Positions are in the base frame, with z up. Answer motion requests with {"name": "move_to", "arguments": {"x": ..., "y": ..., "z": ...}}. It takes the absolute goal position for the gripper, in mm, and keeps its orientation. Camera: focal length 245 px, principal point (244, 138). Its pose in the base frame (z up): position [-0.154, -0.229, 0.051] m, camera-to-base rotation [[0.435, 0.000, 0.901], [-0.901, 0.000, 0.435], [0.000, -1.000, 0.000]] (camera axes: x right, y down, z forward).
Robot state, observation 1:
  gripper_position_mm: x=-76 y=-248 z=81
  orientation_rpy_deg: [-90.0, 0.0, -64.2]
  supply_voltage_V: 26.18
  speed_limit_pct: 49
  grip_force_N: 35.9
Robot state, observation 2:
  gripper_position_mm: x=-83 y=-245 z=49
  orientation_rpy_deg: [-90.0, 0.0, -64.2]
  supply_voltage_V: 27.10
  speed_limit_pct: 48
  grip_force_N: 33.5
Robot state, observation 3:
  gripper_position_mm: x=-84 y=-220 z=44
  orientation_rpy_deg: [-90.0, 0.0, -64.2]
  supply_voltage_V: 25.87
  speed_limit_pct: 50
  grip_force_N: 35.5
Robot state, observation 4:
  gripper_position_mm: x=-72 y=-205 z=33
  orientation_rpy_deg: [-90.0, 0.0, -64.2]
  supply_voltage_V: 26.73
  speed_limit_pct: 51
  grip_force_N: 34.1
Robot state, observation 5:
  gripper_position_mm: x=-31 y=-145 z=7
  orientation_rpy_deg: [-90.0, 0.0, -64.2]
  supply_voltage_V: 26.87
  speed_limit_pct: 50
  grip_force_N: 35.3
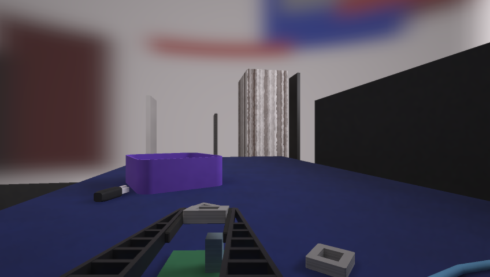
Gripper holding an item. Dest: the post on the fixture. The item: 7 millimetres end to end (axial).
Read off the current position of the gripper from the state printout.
x=-31 y=-145 z=7

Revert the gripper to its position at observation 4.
{"name": "move_to", "arguments": {"x": -72, "y": -205, "z": 33}}

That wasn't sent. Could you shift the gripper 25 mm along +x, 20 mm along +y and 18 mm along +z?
{"name": "move_to", "arguments": {"x": -6, "y": -125, "z": 25}}
